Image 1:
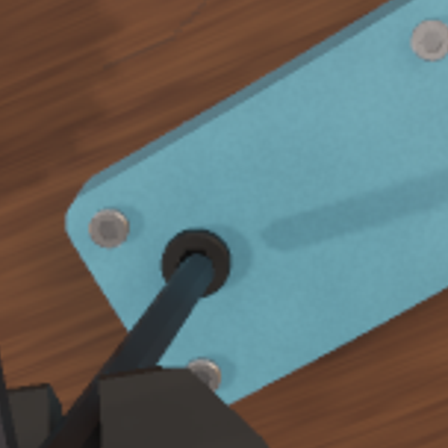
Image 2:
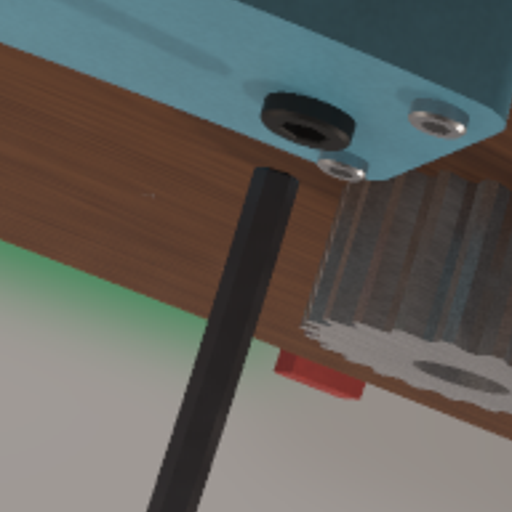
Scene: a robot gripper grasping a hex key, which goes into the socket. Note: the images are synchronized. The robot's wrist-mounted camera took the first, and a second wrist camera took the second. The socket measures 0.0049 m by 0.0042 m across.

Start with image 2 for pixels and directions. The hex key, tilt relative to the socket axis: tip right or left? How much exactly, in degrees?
0.9° left
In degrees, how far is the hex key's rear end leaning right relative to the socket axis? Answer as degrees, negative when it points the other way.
0.9
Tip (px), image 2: (277,173)
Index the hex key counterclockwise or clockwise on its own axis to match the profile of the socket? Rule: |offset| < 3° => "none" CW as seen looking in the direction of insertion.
Counterclockwise
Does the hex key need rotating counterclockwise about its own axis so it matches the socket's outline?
Yes
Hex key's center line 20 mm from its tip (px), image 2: (215,375)
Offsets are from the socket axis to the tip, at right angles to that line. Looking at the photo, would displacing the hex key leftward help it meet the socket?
No
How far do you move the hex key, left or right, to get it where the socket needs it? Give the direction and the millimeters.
1.3 mm right
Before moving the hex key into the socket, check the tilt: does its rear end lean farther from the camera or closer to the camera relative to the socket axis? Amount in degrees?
5.8° farther
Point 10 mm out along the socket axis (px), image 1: (188,291)
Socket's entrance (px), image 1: (195,266)
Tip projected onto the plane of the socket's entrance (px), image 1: (200,259)
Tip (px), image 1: (198,269)
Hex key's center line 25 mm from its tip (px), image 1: (159,324)
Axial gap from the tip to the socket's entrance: 4.4 mm
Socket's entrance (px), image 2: (304,133)
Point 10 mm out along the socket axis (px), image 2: (273,231)
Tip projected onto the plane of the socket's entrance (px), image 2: (291,130)
